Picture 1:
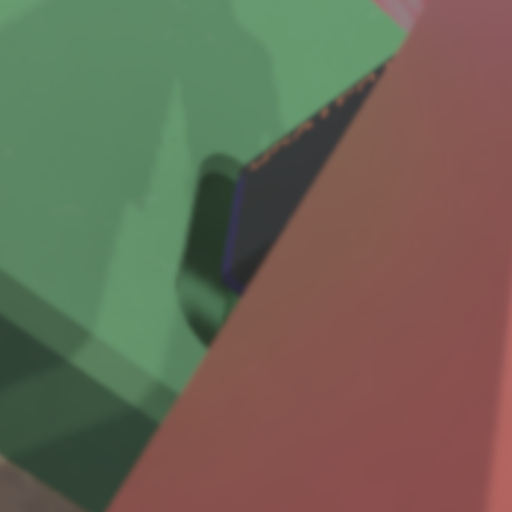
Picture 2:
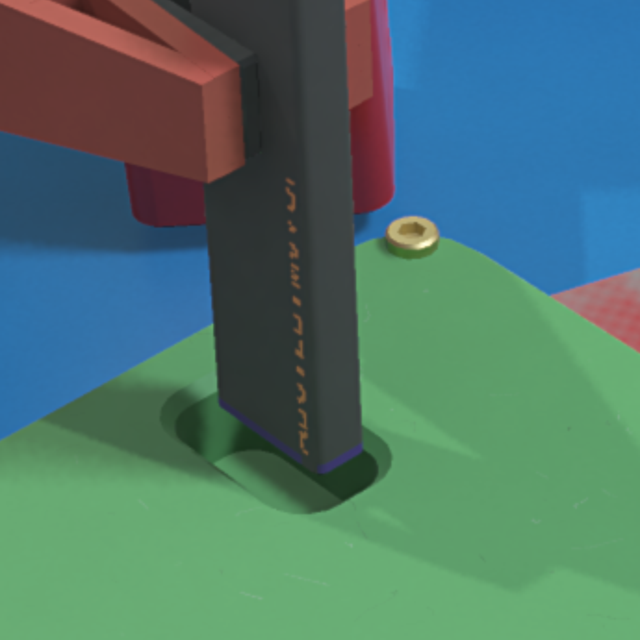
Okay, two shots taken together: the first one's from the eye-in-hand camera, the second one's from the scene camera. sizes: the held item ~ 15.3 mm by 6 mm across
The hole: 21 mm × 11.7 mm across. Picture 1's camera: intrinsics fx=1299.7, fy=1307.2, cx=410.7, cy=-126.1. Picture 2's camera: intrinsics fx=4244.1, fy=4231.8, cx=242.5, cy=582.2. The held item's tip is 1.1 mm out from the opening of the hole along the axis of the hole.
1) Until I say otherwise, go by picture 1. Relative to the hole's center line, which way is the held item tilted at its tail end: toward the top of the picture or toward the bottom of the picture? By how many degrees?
0 degrees

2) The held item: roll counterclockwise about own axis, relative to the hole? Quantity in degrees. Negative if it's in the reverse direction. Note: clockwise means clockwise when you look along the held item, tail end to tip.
0

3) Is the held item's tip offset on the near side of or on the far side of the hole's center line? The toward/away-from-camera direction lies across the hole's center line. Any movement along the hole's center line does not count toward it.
Far side

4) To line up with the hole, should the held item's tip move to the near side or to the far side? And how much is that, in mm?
1 mm to the near side

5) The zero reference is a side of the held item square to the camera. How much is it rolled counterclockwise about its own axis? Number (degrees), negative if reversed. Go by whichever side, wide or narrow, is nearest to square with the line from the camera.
+31
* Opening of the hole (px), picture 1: [245, 262]
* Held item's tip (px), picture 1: [249, 240]
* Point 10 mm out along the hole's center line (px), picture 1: [323, 206]
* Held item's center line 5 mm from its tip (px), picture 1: [287, 212]
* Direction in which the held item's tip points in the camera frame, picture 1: [-0.74, 0.59, 0.31]
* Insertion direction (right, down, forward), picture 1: [-0.74, 0.59, 0.32]
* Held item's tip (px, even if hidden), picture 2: [290, 430]
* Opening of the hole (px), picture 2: [275, 436]
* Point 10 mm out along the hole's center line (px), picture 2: [270, 353]
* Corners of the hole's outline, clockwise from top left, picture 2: [156, 413], [250, 361], [395, 460], [300, 516]
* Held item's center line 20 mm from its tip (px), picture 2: [281, 260]
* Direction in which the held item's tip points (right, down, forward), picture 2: [0.05, 0.75, 0.66]
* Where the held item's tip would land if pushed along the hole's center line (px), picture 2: [290, 439]
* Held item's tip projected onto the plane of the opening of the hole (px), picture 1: [240, 246]
